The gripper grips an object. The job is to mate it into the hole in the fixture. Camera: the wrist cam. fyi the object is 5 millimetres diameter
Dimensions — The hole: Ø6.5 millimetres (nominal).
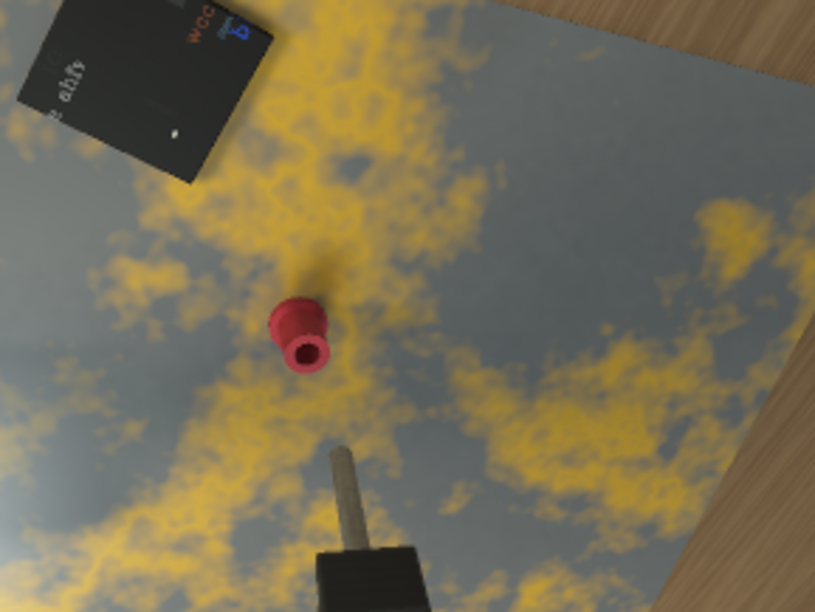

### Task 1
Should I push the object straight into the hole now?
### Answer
No. Swing the object's tail end 5° right and 4° away from the camera, pivoting on its tip. Then push it straight in.

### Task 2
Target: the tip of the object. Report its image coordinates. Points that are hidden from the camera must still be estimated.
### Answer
x=340, y=455

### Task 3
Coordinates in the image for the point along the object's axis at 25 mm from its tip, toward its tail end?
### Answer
x=354, y=536

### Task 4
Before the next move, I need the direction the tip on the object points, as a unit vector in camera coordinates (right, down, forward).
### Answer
[-0.08, -0.43, 0.90]

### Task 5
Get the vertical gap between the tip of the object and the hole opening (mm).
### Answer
40.4 mm

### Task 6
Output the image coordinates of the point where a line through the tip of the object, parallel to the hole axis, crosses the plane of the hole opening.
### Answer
x=309, y=354

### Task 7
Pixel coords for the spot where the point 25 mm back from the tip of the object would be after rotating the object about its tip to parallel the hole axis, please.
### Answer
x=366, y=539
